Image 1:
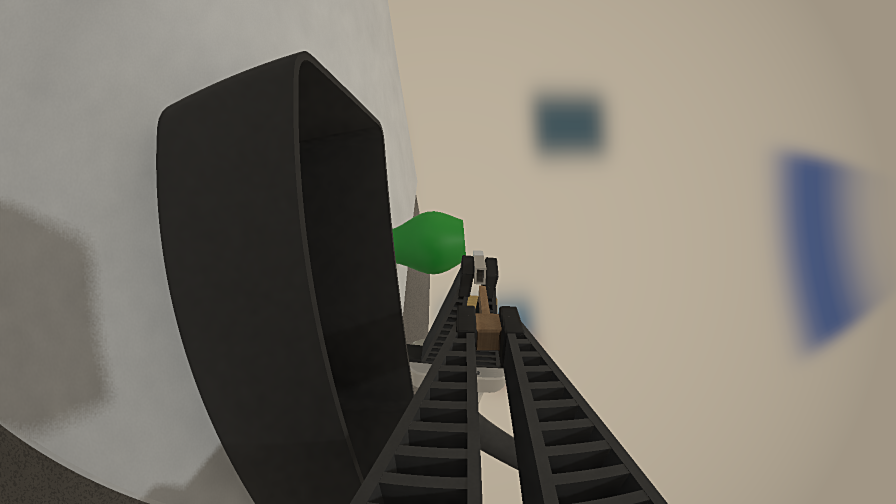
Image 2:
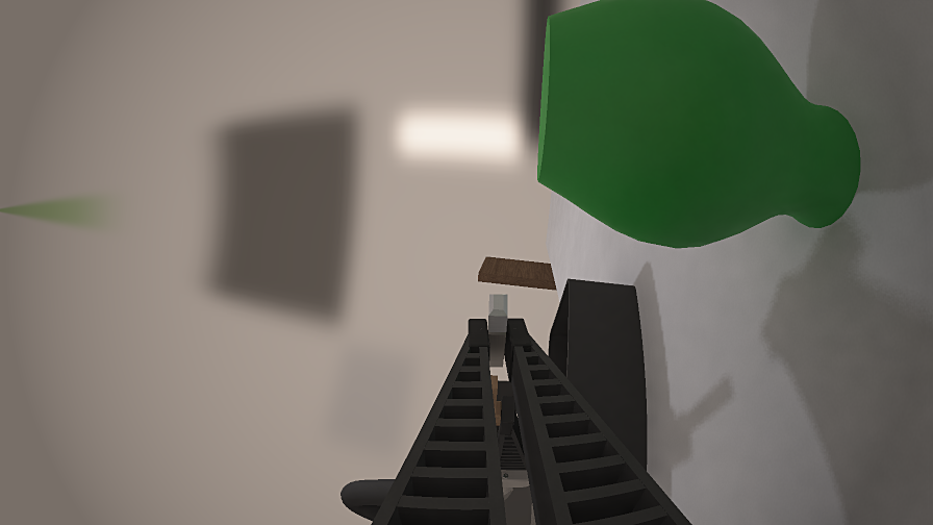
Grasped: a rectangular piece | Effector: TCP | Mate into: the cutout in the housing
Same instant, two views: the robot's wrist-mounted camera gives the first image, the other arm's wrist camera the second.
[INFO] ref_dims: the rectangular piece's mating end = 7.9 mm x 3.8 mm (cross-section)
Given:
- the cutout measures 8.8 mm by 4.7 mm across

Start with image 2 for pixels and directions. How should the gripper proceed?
It's lined up and straight, so slide it straight in.
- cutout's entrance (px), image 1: (480, 276)
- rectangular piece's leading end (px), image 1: (481, 292)
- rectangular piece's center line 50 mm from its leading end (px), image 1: (487, 338)
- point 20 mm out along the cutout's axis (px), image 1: (481, 288)
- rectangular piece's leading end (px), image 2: (494, 381)
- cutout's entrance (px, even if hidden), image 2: (495, 356)
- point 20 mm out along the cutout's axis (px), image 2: (494, 377)
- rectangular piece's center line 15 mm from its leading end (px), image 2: (493, 393)
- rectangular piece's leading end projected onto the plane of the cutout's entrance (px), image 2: (495, 357)
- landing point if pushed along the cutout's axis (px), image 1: (479, 276)
